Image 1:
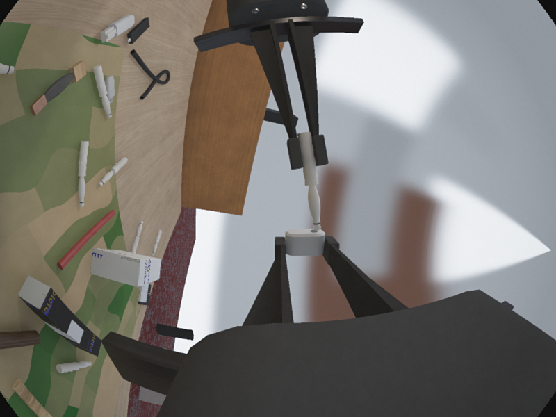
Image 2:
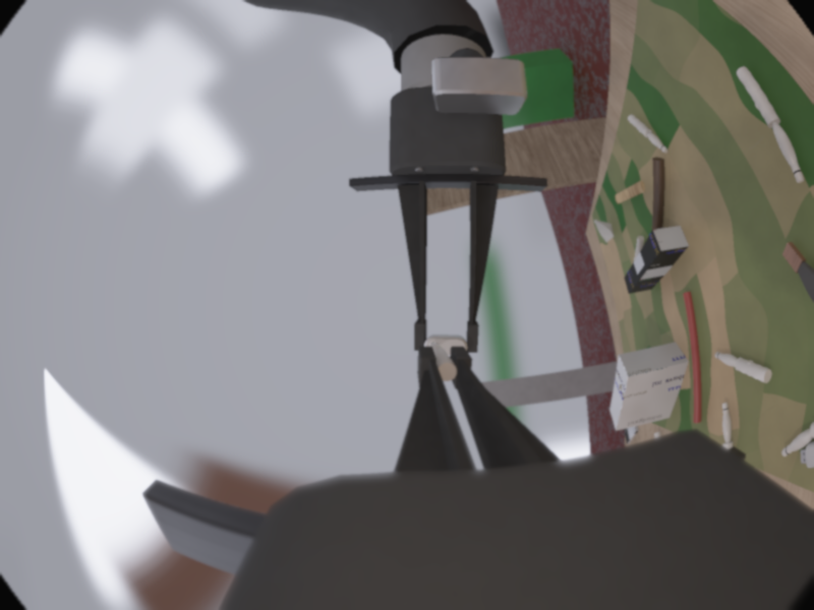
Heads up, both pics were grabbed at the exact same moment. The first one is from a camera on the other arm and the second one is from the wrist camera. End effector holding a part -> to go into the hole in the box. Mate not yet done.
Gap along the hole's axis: 1.9 mm
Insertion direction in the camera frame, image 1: [0.00, 0.96, 0.27]
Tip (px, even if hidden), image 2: [433, 344]
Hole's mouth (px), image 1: [313, 231]
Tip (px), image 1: [317, 229]
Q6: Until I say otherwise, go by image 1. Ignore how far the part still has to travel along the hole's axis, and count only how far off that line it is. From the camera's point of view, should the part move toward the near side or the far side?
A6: Toward the far side.
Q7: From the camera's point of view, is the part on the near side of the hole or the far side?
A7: The near side.
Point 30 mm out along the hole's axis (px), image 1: [315, 189]
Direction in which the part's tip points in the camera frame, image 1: [0.16, 0.96, 0.22]
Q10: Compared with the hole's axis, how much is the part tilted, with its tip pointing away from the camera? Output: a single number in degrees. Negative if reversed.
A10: 0
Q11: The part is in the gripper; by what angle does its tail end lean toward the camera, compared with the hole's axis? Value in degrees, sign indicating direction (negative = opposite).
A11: 0
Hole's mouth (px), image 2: [436, 347]
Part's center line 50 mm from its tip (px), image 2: [442, 363]
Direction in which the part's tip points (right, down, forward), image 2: [-0.01, -0.05, 1.00]
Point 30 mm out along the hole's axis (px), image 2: [433, 354]
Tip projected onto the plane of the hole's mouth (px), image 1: [317, 231]
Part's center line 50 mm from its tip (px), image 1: [307, 156]
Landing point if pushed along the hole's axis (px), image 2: [433, 344]
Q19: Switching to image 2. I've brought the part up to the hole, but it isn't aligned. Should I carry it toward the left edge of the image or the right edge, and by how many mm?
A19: The right edge, 2.0 mm
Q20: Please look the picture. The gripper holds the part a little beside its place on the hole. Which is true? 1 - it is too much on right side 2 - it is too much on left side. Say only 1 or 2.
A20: 2
